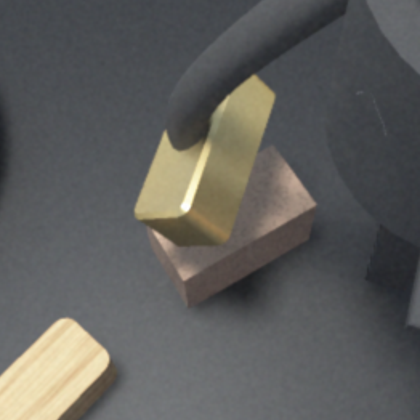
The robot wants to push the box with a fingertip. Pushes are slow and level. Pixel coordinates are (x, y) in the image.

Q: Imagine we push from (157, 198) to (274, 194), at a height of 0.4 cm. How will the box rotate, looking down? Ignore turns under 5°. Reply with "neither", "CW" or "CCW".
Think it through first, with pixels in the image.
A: In the image, it goes mostly right.
The center of mass is at (230, 227). Projected to the push's height, it's at (230, 239).
The push's line passes above the center of mass.
Pushing right, above the center of mass, turns it clockwise.
Answer: CW
